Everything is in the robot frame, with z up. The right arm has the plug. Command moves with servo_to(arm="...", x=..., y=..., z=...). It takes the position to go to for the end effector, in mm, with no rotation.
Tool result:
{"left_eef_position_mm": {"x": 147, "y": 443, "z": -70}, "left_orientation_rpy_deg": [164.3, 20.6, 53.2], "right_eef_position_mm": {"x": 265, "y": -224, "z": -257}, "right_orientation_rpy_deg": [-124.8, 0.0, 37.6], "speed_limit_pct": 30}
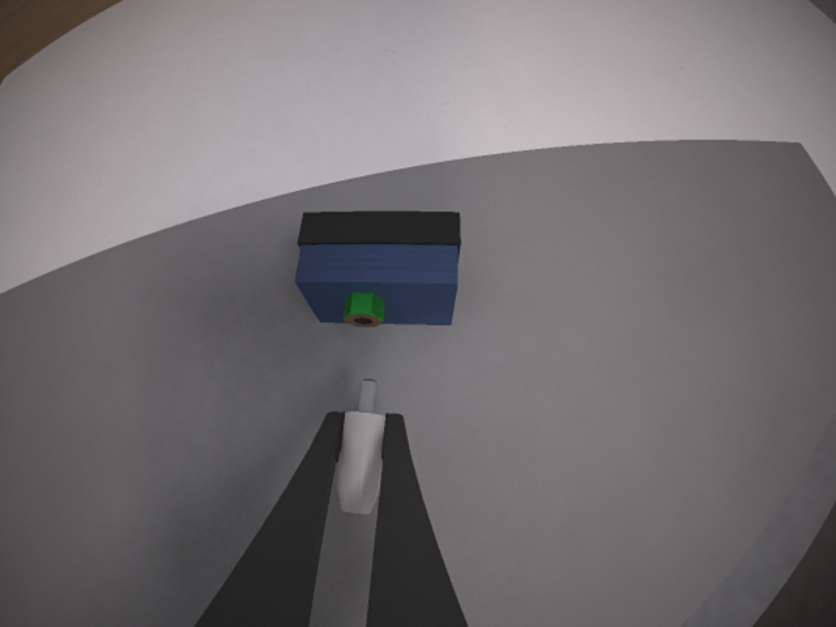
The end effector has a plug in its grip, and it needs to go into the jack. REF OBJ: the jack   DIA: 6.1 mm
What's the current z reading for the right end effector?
-257 mm
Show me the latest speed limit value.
30%
